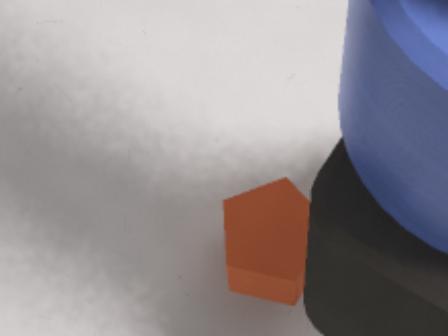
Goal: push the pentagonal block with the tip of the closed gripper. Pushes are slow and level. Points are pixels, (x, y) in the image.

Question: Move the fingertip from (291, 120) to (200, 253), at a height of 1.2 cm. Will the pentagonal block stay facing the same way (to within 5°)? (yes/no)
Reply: no
